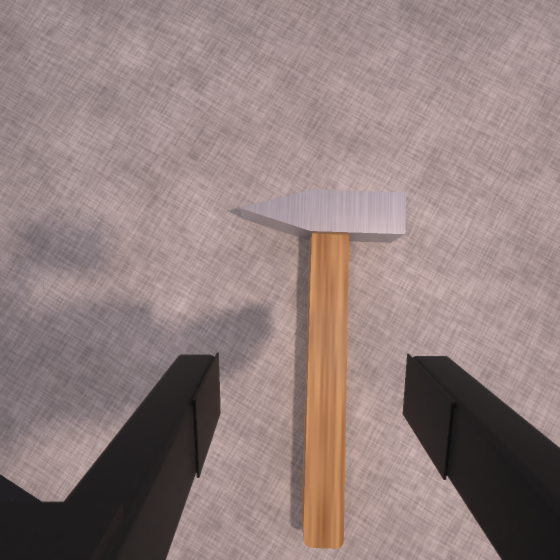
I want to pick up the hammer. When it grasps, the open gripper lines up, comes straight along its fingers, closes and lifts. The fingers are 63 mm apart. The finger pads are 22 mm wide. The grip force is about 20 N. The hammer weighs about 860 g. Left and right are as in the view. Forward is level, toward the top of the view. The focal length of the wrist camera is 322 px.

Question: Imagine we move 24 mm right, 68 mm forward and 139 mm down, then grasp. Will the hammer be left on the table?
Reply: No.

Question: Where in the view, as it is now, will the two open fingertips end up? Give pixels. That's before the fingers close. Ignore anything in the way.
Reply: (286, 254) and (366, 254)
